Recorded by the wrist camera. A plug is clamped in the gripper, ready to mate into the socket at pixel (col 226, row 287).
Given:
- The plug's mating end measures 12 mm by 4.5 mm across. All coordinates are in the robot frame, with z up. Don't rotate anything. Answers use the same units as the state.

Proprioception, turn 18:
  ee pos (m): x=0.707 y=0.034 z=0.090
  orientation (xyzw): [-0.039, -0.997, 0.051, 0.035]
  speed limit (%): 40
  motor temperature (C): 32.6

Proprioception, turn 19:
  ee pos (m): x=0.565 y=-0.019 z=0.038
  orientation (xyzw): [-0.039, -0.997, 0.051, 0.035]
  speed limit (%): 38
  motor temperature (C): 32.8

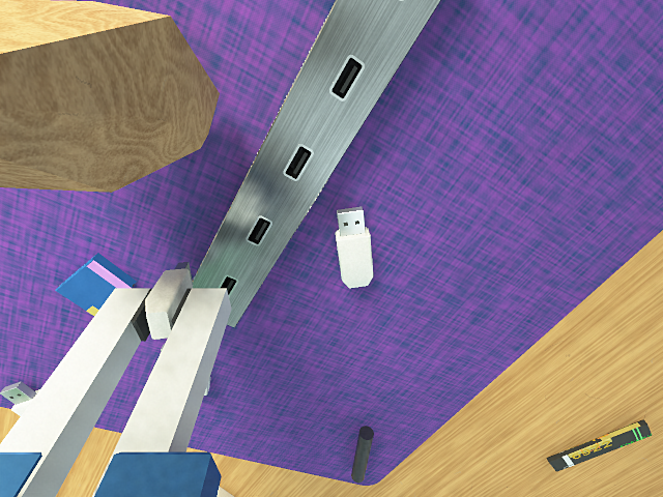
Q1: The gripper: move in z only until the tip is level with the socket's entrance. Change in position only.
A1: x=0.000 y=0.000 z=-0.002
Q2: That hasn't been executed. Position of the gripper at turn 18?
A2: x=0.707 y=0.034 z=0.090
